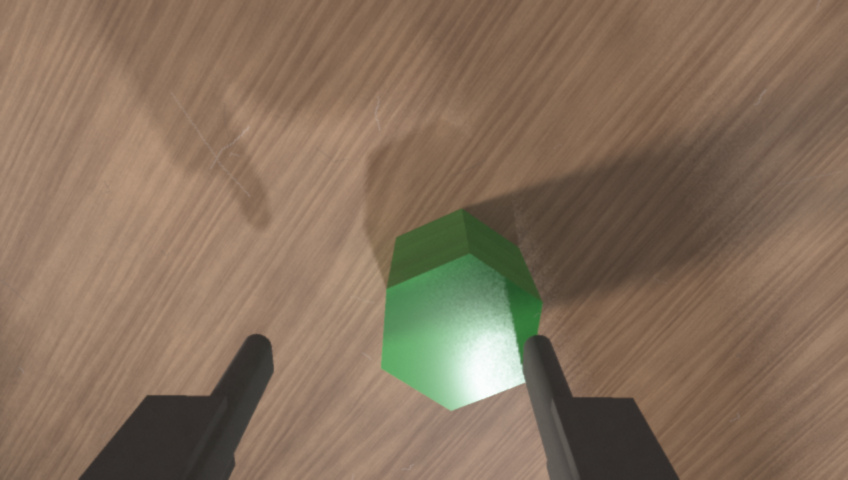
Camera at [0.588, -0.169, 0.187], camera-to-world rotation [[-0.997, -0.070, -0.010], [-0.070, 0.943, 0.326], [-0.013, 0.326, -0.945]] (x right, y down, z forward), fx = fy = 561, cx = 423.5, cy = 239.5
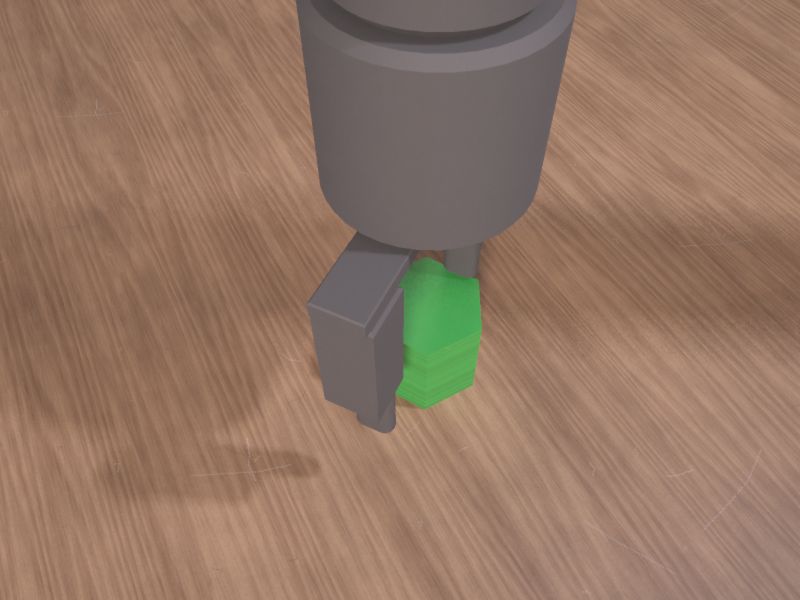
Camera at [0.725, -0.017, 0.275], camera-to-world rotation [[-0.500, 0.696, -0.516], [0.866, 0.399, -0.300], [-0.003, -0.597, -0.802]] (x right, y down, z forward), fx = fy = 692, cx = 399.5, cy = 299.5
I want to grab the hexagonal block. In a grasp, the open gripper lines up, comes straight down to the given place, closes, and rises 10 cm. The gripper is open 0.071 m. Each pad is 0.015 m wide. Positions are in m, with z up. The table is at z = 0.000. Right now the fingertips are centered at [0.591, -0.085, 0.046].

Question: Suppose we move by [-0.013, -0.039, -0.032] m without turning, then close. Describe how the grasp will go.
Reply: A finger catches its edge, and pushes it aside.

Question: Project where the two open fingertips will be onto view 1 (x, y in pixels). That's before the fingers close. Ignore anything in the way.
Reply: [339, 199] and [562, 199]

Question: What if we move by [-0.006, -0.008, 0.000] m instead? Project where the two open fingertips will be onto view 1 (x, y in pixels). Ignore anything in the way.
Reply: [296, 330] and [548, 330]

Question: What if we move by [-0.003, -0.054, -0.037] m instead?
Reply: [311, 144] and [534, 144]

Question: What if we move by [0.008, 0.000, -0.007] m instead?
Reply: [252, 339] and [490, 340]
